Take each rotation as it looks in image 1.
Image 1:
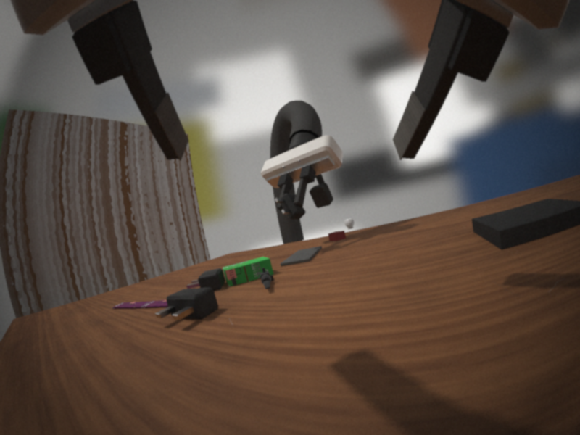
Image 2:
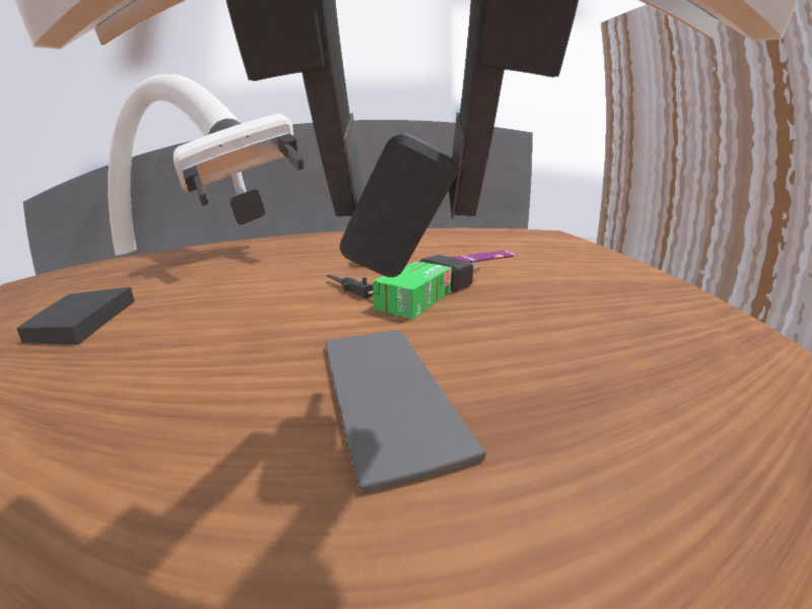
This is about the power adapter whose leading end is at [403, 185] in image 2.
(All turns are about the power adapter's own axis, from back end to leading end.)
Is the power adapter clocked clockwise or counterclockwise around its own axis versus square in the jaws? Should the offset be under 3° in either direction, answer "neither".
counterclockwise

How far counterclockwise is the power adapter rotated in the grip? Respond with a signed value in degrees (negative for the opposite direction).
27
